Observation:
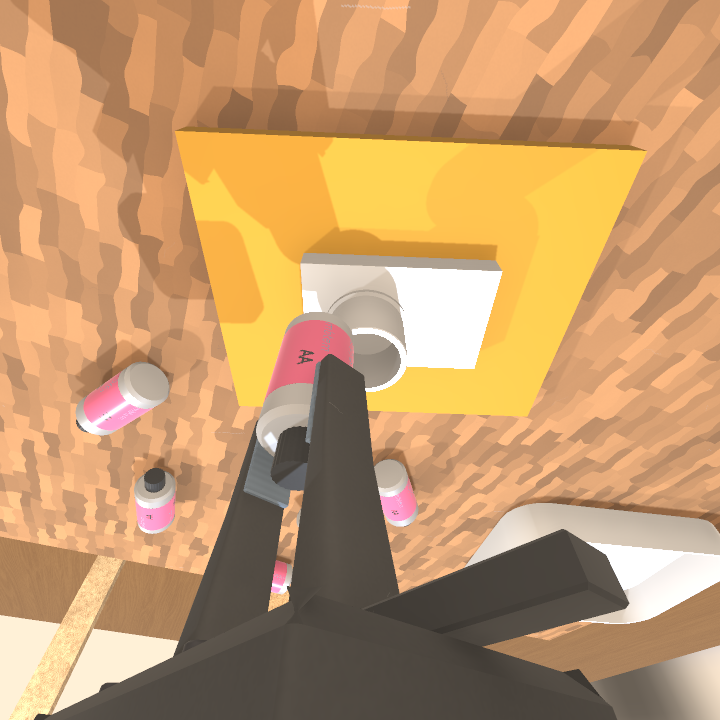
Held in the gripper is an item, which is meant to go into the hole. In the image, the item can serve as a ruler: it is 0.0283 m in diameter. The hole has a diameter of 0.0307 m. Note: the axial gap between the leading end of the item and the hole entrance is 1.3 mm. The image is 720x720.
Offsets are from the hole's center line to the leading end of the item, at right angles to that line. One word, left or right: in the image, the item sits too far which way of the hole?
left
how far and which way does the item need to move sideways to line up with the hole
20 mm right
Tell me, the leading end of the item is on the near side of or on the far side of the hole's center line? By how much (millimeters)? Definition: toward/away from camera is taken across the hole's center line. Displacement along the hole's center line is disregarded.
Near side, 11 mm
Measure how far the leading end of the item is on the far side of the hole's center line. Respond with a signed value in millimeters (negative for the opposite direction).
-11
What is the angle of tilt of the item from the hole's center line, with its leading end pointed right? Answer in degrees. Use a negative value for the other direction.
0
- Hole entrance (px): [365, 362]
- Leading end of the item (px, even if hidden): [319, 338]
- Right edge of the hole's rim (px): [400, 365]
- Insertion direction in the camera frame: [0.02, -0.62, 0.78]
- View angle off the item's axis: 36°
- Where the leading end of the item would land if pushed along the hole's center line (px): [320, 336]
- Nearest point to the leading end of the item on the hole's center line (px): [365, 364]
